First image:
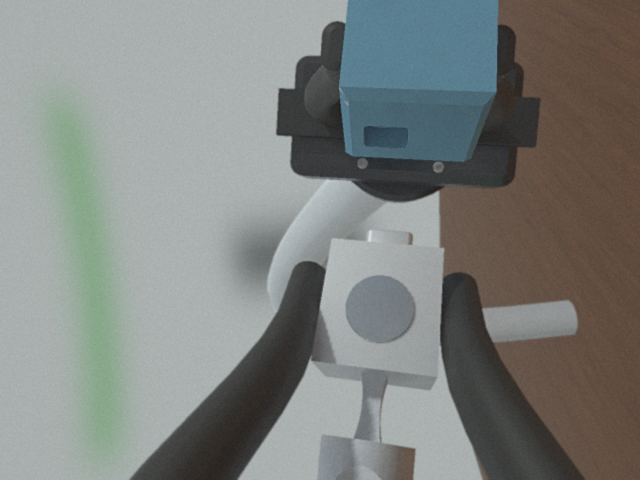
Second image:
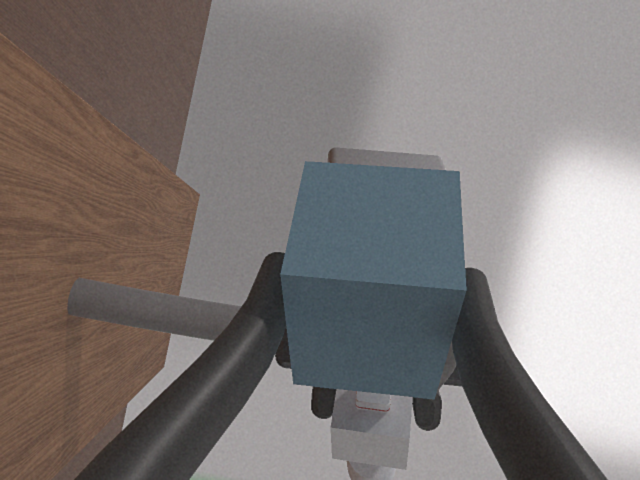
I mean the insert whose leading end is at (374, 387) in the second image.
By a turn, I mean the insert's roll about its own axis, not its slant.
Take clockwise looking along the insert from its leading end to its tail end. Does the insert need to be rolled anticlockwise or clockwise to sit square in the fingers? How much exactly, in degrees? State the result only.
Anticlockwise, 2.6°
